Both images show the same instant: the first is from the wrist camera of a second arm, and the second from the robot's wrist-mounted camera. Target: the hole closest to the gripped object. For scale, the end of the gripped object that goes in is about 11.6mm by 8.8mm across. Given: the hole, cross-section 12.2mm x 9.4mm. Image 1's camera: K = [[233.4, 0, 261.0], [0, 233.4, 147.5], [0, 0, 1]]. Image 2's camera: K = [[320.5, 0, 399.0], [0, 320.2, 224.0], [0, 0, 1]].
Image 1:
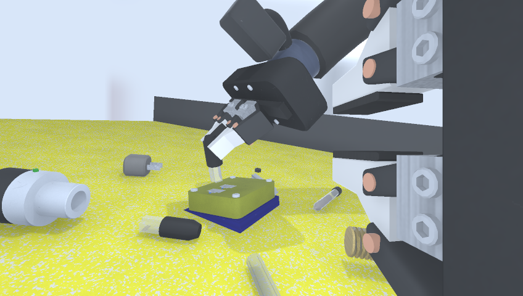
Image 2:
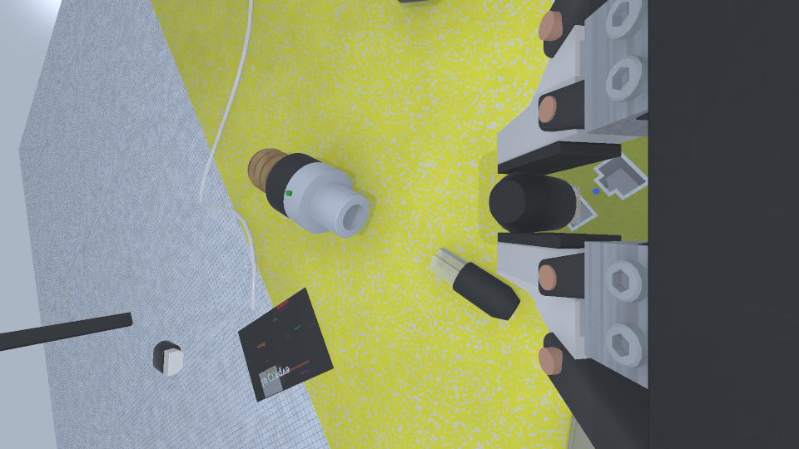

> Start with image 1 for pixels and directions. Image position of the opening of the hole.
[216, 190]
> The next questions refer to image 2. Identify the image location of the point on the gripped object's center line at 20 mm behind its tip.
[544, 203]
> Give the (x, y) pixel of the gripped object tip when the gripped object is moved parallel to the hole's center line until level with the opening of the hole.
[574, 211]
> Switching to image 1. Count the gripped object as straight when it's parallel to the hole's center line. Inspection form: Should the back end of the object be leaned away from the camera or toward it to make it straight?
The back end should be leaned 12° away from the camera.
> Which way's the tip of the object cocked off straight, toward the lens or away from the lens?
Away
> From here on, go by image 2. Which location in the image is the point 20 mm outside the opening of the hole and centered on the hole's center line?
[559, 194]
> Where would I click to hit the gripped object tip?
[569, 205]
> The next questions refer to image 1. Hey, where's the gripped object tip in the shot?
[217, 179]
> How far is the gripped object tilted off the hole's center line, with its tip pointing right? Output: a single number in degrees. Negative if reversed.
6
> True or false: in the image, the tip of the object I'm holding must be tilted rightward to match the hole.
False
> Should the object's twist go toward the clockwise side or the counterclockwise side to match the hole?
counterclockwise
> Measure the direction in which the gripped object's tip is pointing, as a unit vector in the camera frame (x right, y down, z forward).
[0.09, 0.95, 0.30]
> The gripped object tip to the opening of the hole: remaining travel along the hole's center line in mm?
10.2 mm
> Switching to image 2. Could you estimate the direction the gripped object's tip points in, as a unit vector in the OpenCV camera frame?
[0.72, -0.02, 0.69]
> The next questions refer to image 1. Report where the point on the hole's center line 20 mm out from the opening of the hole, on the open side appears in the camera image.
[215, 169]
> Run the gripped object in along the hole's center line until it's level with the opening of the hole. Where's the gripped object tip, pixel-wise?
[217, 190]
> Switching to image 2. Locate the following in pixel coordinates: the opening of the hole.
[571, 207]
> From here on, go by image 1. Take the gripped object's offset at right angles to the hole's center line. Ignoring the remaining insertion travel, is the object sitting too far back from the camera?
No.
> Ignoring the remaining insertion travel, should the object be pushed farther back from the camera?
Yes.
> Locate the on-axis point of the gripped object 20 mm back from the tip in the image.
[214, 159]
